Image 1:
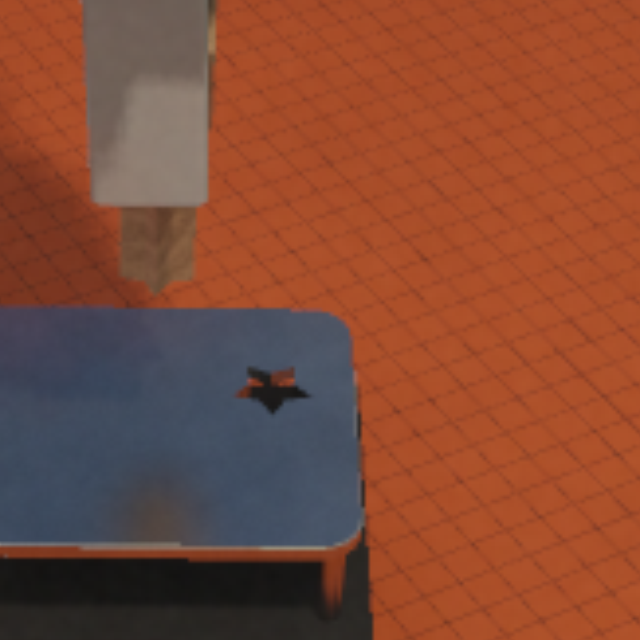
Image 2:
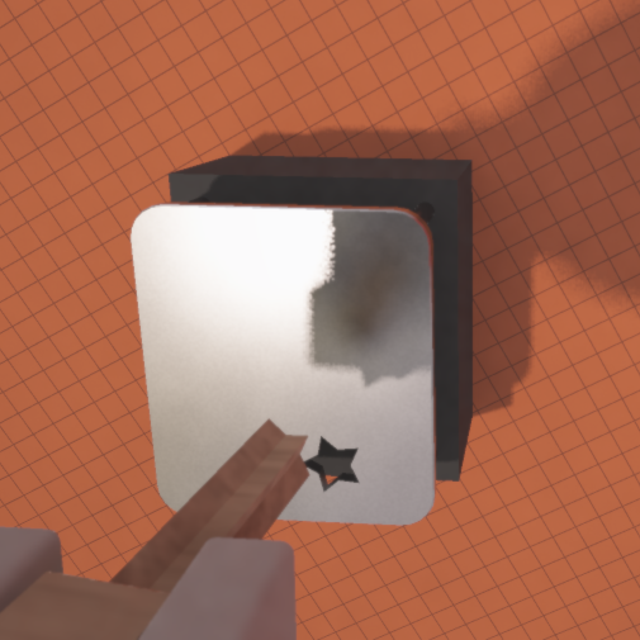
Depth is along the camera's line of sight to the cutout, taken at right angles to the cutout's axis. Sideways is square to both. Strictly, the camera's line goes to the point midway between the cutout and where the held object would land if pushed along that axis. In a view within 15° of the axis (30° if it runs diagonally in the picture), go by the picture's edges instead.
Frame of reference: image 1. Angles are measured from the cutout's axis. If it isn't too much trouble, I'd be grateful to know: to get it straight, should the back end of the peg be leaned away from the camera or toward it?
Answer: Away
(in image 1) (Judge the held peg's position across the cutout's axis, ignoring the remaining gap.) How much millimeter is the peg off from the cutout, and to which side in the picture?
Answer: 23 mm to the left
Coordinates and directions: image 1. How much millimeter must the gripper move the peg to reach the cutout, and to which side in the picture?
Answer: 23 mm to the right
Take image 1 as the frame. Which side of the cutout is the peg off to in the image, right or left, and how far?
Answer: Left, 23 mm
